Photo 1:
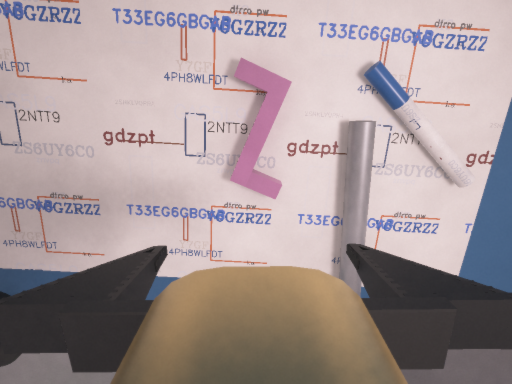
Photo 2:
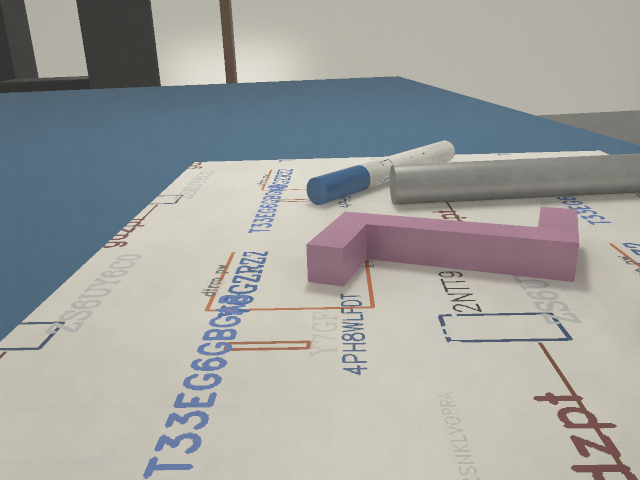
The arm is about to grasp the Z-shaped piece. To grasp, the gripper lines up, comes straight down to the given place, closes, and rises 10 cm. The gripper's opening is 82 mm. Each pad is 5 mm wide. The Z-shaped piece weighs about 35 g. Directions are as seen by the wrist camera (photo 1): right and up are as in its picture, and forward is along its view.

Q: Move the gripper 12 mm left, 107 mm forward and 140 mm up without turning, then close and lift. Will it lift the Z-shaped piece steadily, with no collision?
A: No

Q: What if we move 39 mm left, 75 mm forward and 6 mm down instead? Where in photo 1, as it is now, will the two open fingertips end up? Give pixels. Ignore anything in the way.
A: (146, 237) and (260, 236)

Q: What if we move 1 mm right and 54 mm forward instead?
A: (194, 233) and (321, 232)
